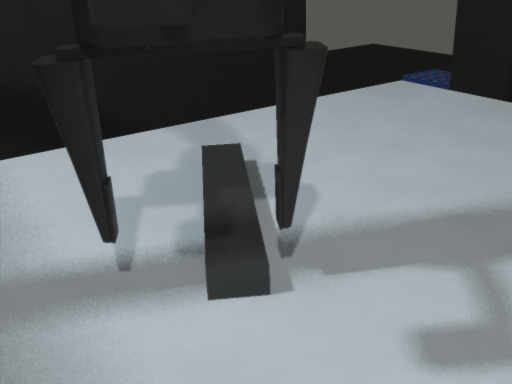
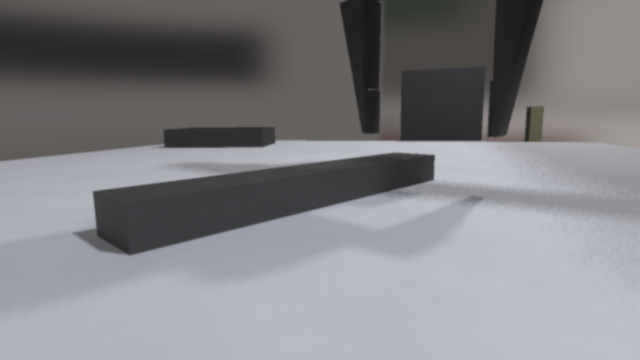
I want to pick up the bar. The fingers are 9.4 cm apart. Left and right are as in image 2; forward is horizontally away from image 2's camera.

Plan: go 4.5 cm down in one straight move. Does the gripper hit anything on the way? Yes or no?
Yes
